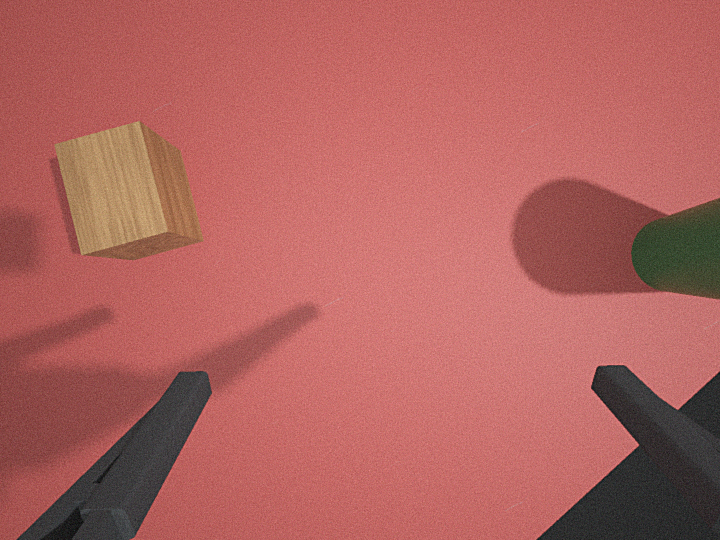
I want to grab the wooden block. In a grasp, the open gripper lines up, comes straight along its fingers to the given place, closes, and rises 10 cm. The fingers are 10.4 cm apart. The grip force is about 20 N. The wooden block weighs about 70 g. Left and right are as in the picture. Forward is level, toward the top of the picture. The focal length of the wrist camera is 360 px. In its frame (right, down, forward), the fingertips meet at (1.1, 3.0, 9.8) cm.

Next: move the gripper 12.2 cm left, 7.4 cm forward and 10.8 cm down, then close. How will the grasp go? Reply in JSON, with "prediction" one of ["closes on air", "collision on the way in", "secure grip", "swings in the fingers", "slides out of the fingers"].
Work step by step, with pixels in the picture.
Open fingertips: (81, 202) and (259, 199)
Their height above the table: 1.9 cm
Way in: clear.
The fingers overlap it by 2.7 cm from their tips.
Width at the pads: 5.0 cm
Once gripped, the pads press on it about 15° from head-on.
Weight: about 70 g
Center of mass: (136, 197)
The pads can hold that.
Answer: {"prediction": "secure grip"}
